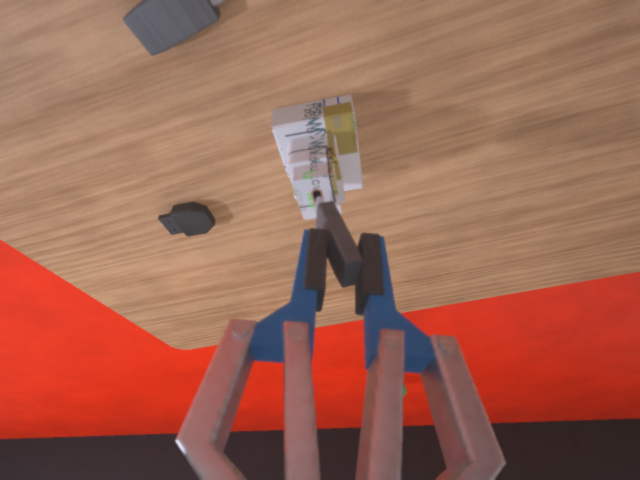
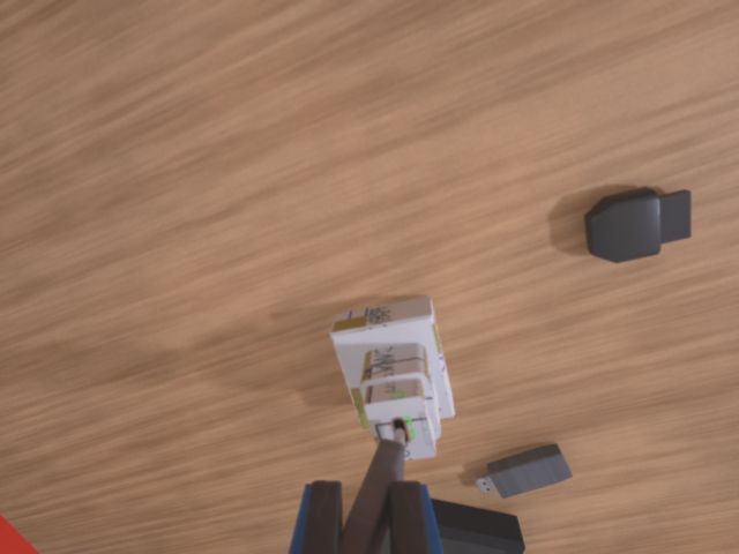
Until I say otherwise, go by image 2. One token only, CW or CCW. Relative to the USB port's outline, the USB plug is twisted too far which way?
CW
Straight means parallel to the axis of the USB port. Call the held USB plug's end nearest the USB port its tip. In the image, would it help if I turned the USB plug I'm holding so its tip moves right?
No
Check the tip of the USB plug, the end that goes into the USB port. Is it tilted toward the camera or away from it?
Toward the camera
